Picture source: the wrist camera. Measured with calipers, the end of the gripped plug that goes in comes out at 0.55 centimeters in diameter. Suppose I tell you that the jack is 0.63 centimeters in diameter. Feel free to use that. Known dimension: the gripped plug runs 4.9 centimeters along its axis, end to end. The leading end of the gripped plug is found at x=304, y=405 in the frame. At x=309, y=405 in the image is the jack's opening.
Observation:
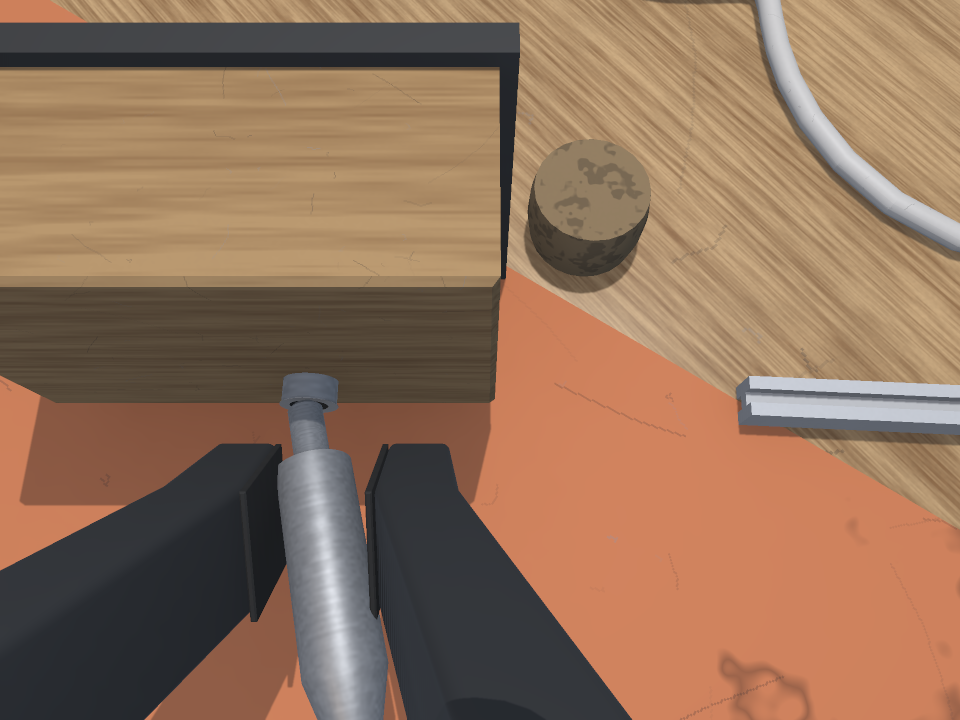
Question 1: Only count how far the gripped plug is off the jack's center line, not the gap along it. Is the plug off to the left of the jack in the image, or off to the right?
It's off to the left.
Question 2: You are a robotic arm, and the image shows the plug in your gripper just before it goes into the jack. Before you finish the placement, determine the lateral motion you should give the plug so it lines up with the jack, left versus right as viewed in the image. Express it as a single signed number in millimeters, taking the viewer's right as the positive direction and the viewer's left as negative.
+1 mm
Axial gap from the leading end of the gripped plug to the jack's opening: 1 mm
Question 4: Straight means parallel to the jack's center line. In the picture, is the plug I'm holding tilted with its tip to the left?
Yes
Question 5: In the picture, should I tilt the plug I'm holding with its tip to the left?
No
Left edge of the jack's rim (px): x=289, y=404
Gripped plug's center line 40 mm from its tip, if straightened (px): x=282, y=672
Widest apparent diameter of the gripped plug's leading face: 24 px
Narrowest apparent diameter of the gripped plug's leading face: 12 px
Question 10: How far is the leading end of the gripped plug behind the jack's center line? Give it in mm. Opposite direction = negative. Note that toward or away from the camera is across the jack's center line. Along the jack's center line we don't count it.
-2
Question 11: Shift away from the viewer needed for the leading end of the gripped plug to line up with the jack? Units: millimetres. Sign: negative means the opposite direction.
2
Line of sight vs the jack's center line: 75 degrees
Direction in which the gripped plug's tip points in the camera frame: [-0.25, -0.83, 0.50]
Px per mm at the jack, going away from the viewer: 1.6
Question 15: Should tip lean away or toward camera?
toward
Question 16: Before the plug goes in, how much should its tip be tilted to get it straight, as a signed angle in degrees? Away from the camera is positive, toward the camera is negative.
-16°
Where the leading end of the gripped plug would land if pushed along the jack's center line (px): x=304, y=401
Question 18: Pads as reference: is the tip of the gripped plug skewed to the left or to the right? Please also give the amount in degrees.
Left, 15 degrees
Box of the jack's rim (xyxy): [289, 400, 328, 410]
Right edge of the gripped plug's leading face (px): x=316, y=404
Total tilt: 19 degrees
